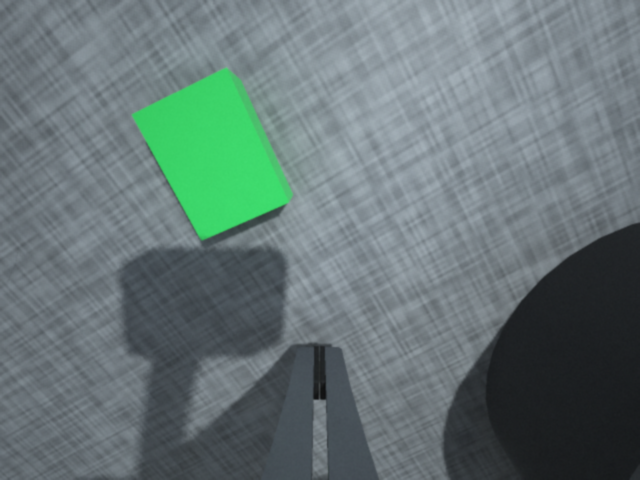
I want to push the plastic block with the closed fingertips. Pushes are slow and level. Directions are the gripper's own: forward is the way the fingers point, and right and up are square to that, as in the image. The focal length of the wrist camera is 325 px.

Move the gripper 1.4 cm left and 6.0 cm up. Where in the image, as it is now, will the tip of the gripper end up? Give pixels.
[267, 159]

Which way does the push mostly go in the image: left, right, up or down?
up

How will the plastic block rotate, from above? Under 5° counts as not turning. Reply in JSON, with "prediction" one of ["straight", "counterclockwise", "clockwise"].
{"prediction": "counterclockwise"}

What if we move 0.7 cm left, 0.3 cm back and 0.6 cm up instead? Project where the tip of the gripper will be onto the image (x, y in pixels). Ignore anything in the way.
[295, 341]

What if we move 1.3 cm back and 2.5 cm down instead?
[320, 451]

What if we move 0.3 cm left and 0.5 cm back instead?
[308, 364]

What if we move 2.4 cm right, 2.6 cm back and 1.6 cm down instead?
[415, 468]
